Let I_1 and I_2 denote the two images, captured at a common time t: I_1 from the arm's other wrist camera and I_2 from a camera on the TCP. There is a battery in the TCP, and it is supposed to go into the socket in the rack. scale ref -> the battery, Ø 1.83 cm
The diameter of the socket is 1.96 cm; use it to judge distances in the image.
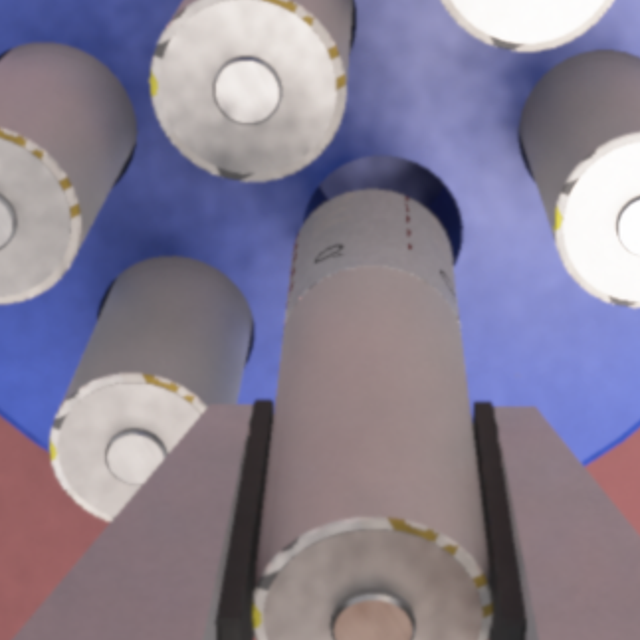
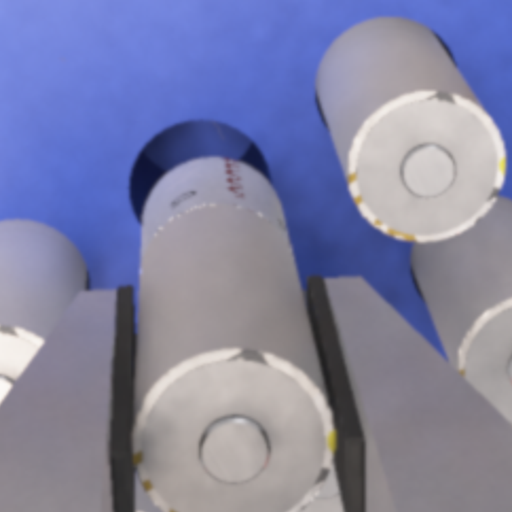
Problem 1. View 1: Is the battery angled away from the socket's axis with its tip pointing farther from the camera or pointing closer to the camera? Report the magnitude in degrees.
Closer, 4°
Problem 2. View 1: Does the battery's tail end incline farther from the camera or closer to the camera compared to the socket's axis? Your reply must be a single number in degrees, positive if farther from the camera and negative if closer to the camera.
4
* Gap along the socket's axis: 12 mm
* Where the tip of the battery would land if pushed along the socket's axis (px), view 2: (210, 192)
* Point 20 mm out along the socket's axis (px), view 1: (383, 294)
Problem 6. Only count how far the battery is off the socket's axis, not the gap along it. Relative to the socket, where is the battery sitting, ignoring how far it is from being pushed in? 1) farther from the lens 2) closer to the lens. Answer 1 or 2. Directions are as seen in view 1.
2
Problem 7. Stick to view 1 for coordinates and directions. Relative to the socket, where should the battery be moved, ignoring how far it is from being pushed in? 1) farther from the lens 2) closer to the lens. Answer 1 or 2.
1
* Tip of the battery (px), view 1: (372, 263)
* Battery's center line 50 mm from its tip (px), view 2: (227, 379)
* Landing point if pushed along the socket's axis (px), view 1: (372, 228)
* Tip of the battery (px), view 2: (213, 224)
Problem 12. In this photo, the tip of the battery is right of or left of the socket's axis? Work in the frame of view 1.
Left
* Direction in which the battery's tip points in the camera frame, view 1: [-0.04, -0.49, 0.87]
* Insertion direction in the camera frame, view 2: [-0.06, -0.33, 0.94]
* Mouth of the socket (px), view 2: (200, 188)
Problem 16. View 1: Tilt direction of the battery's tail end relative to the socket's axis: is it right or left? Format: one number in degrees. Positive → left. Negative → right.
0
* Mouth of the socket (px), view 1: (383, 233)
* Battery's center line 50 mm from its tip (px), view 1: (372, 508)
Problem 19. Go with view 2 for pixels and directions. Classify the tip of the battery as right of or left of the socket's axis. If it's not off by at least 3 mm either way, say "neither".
neither
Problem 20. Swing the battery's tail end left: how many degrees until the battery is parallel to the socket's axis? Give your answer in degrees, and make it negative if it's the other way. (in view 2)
0
